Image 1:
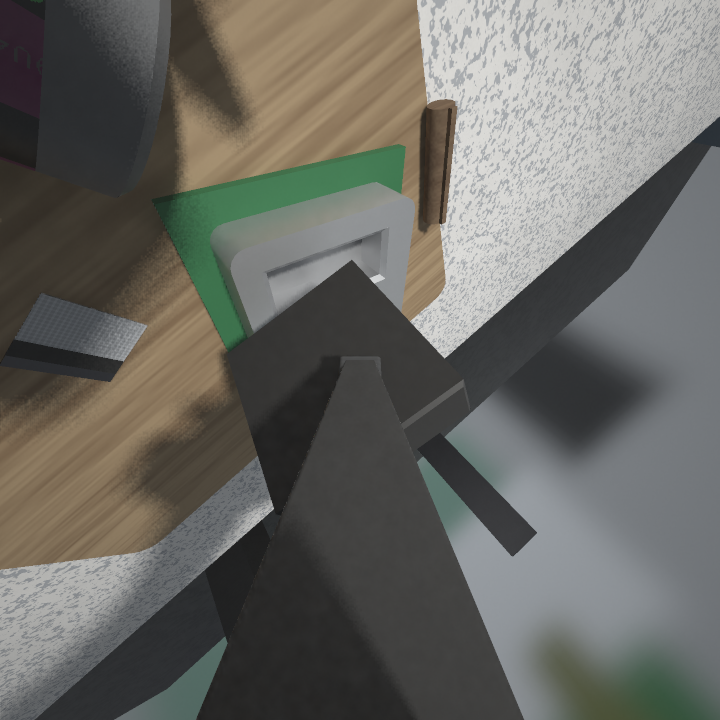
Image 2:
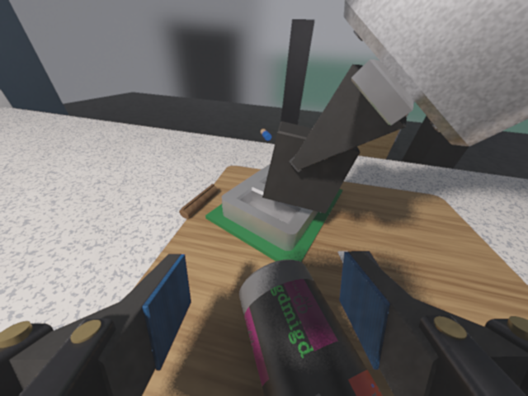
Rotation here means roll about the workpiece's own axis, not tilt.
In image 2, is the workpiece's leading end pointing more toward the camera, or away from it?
Away
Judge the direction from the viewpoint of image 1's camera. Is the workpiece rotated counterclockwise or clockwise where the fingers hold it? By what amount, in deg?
Counterclockwise, 24.8°
